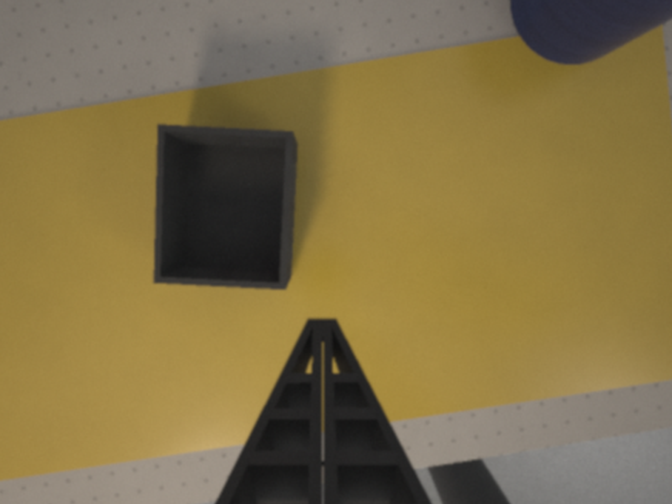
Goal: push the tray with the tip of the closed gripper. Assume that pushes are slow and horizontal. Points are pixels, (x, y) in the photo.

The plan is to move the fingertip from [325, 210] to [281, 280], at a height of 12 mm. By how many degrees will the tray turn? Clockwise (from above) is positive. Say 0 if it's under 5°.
15
